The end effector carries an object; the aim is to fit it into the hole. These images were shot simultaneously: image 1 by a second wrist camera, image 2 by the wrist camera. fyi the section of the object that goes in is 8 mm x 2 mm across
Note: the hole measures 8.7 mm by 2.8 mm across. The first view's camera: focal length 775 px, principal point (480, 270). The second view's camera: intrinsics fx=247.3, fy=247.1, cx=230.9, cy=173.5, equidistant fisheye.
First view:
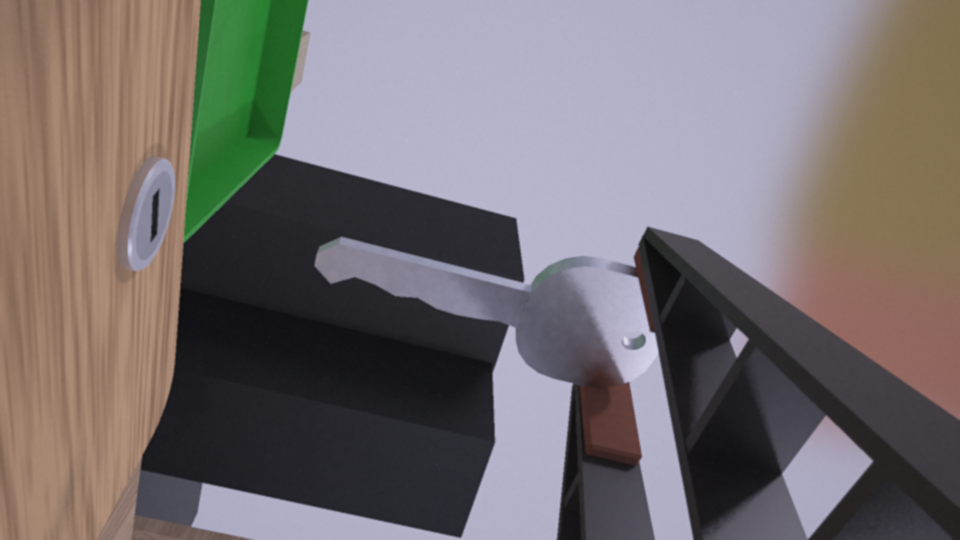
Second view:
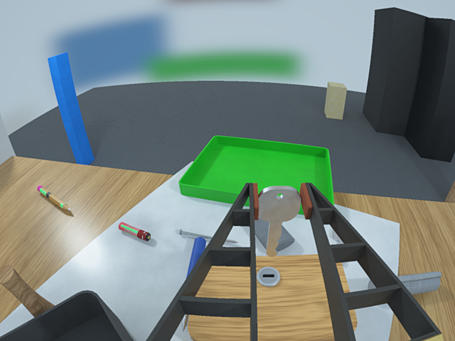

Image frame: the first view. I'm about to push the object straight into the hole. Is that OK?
Yes. It's lined up and straight, so push it straight in.
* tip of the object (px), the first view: (317, 256)
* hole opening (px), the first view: (154, 215)
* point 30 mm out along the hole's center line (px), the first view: (346, 264)
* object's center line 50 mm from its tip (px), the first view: (616, 330)
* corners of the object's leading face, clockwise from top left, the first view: (319, 246), (317, 258), (314, 265), (316, 253)
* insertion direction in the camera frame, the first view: [-0.96, -0.25, -0.12]
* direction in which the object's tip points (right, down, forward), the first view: [-0.96, -0.24, -0.12]
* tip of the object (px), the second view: (271, 255)
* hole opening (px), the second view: (268, 275)
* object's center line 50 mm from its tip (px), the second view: (279, 198)
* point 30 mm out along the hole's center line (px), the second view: (272, 251)
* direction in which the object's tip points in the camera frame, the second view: [0.03, 0.83, 0.56]
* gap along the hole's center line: 25.2 mm
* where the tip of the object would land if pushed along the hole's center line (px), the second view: (268, 275)
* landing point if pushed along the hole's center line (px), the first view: (154, 215)

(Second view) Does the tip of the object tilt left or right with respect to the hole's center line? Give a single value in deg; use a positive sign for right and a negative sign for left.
0
